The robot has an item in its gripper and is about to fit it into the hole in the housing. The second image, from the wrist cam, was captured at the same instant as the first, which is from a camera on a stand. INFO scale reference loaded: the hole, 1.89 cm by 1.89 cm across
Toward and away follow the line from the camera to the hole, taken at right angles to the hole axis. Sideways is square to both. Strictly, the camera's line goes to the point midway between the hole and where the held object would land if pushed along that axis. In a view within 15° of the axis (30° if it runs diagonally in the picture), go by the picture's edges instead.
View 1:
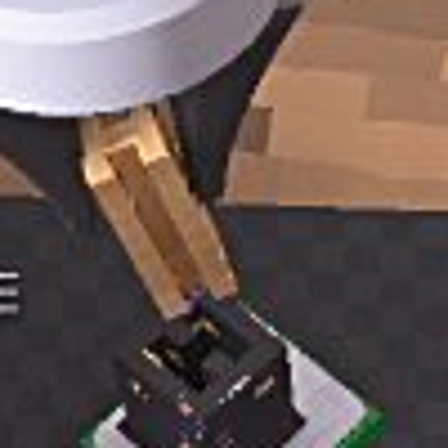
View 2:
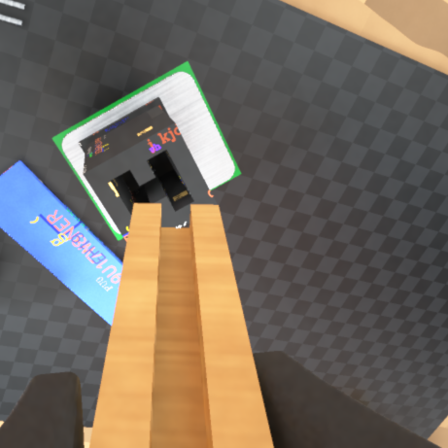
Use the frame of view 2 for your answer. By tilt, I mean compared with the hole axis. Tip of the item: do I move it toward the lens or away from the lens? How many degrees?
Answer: Away from the lens, 2°
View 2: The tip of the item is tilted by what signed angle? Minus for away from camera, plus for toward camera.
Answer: +2°
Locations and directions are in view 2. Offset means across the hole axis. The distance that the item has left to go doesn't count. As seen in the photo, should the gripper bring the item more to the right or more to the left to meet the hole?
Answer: It should bring it more to the left.
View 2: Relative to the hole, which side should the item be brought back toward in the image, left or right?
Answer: Left
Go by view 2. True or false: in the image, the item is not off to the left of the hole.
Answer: True
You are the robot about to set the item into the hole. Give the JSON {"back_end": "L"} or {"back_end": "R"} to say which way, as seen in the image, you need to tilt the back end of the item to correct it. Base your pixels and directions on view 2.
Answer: {"back_end": "R"}
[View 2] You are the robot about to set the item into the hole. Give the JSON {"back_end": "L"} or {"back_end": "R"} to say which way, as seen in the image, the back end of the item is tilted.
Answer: {"back_end": "L"}
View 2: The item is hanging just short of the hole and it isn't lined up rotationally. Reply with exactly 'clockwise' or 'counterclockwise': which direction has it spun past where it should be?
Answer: clockwise
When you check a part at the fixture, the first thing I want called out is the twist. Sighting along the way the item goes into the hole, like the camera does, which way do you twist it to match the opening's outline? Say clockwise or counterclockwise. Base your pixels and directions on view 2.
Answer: counterclockwise
